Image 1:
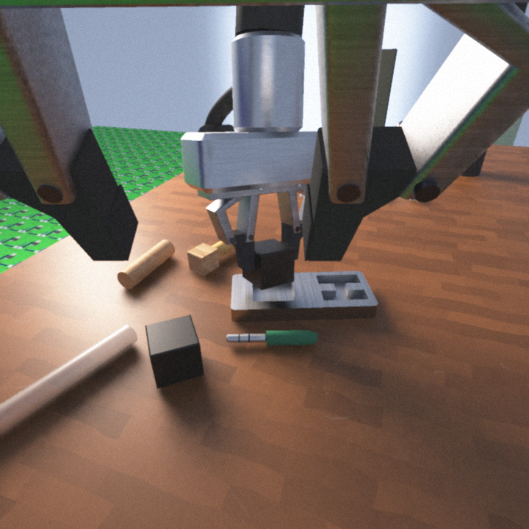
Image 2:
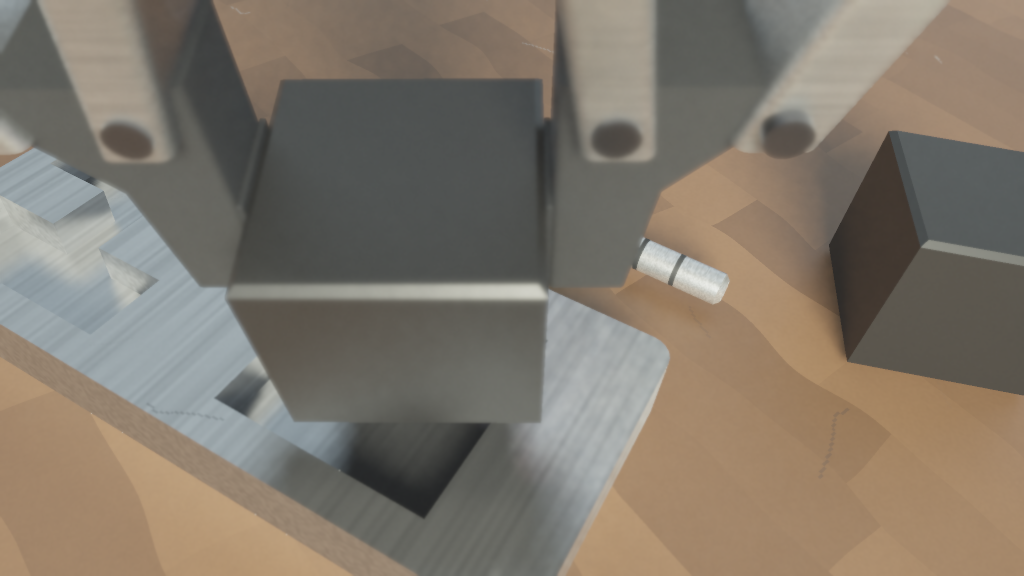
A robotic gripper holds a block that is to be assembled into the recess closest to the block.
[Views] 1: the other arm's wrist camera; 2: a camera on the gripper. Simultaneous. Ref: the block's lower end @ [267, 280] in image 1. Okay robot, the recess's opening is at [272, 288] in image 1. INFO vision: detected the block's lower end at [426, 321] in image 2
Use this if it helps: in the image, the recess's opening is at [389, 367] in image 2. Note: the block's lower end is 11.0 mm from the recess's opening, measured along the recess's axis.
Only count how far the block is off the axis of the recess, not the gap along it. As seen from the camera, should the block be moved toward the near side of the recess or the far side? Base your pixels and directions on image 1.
far

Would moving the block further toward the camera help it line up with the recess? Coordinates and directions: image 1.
No

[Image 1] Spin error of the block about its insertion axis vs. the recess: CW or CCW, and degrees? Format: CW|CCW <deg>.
CCW 28.8

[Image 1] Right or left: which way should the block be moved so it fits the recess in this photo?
right

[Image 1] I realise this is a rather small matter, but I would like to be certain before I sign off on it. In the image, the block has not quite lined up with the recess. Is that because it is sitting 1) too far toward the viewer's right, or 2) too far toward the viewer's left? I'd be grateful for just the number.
2

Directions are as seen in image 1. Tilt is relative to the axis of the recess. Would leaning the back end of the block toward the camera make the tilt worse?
No

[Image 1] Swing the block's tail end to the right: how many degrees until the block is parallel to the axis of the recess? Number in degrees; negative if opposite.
0.4

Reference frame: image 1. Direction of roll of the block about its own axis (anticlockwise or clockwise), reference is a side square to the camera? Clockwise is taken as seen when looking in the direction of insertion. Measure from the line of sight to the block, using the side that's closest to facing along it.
Anticlockwise

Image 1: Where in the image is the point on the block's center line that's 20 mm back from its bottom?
[267, 258]

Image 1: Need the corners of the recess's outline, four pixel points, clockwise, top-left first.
[252, 277], [291, 276], [295, 300], [252, 301]

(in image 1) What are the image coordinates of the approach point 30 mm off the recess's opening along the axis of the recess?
[273, 259]

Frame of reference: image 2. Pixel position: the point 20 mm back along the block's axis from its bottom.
[410, 233]

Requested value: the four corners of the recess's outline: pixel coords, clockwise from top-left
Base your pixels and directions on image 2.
[213, 398], [363, 252], [548, 340], [424, 519]

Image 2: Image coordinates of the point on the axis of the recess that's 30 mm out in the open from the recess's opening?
[383, 219]

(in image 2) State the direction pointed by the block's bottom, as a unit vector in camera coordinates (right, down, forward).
[0.01, 0.57, 0.82]

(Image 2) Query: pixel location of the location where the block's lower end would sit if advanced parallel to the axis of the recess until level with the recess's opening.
[425, 368]

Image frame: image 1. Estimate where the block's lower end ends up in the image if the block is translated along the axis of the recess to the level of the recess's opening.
[267, 290]
